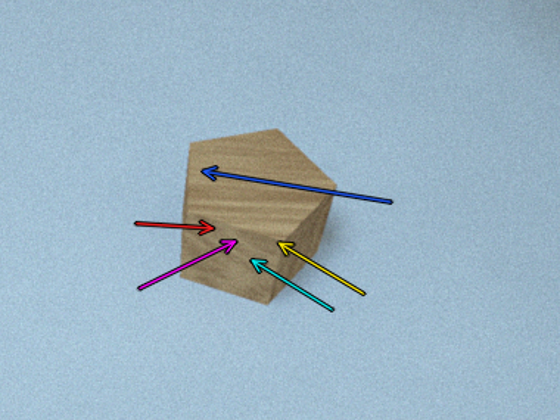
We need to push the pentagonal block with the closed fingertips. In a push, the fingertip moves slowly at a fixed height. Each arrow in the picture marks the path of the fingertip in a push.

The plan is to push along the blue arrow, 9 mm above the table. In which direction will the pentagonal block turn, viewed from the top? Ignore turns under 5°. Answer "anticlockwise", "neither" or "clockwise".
anticlockwise
